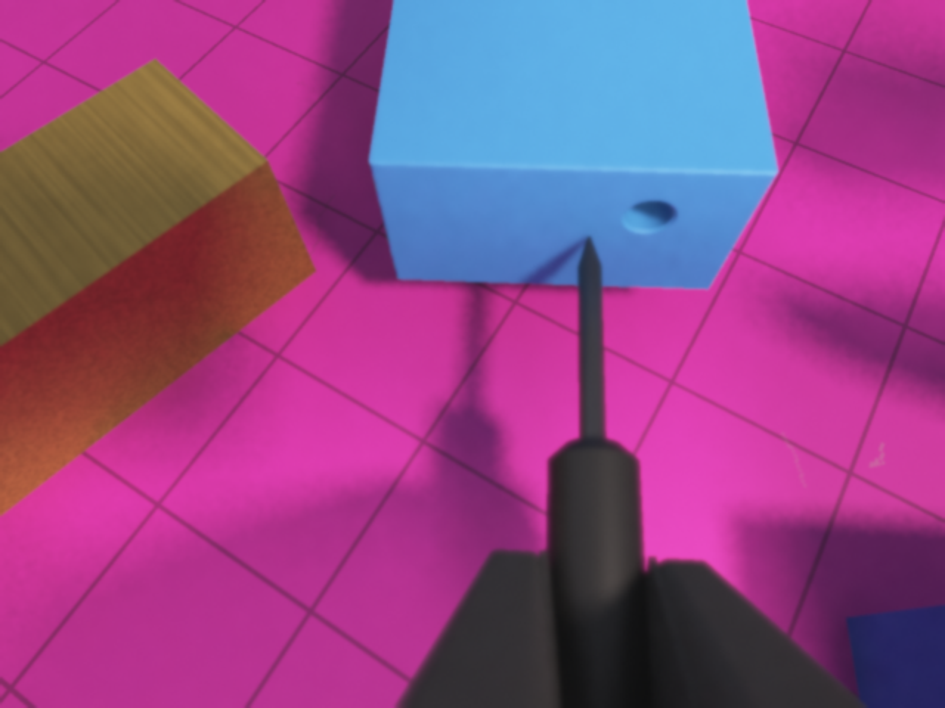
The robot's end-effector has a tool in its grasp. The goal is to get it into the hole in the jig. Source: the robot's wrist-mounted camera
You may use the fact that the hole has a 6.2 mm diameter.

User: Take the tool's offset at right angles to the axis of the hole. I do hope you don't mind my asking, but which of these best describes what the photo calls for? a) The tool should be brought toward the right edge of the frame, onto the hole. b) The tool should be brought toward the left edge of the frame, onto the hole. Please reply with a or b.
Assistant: a
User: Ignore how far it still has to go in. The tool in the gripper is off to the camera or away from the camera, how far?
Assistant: Away from the camera, 2.9 mm.
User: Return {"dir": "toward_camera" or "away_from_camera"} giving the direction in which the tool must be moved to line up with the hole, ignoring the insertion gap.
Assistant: {"dir": "toward_camera"}
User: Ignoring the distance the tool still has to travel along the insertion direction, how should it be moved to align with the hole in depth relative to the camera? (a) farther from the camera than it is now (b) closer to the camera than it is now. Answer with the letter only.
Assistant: b
